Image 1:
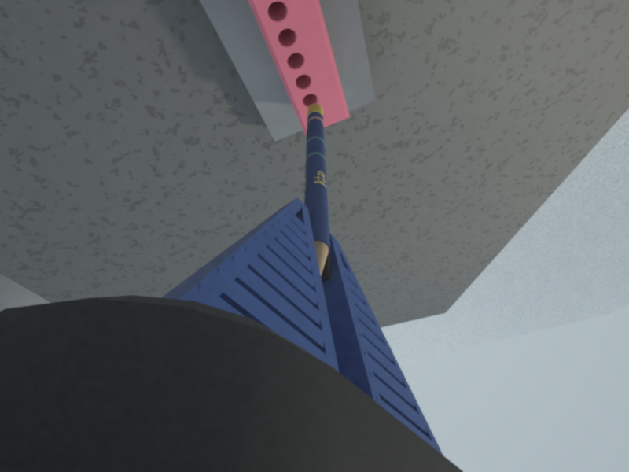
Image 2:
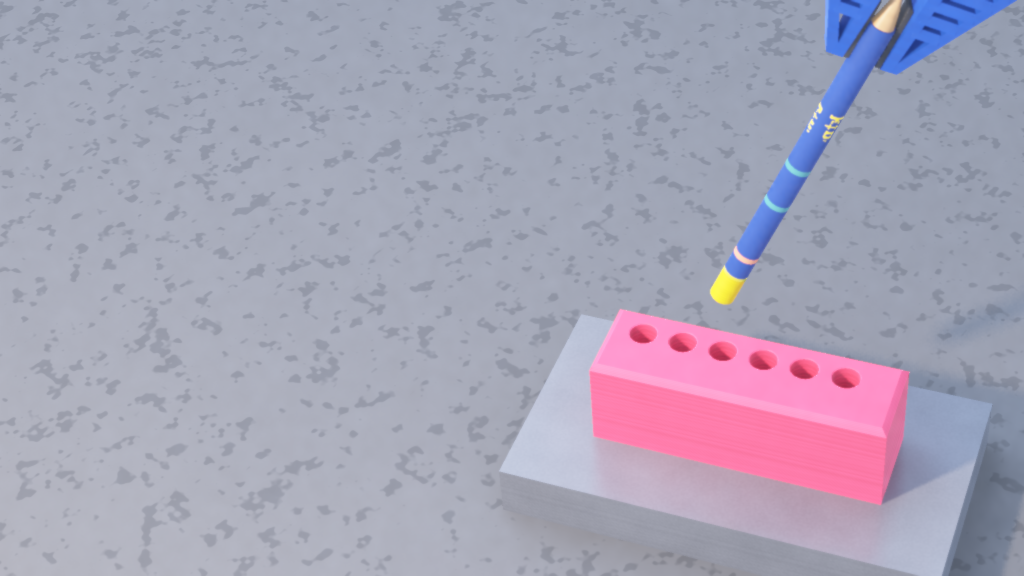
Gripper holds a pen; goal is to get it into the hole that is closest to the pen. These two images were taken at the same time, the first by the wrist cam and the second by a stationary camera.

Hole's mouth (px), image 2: (722,350)
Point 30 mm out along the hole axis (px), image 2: (723,277)
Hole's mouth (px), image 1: (303,82)
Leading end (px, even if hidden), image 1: (315,110)

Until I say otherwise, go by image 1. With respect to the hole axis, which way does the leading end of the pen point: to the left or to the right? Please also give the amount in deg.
7° right

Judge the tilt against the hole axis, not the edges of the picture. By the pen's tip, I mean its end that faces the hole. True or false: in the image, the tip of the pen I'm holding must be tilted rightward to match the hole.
False
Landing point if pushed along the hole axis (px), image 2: (720,351)
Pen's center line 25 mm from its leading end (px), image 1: (315,130)
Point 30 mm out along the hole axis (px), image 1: (317,120)
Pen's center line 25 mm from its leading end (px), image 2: (755,238)
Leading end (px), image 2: (720,297)
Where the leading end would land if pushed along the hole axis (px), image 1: (304,82)

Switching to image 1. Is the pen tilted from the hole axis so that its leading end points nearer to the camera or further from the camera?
Further

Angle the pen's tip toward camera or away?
toward
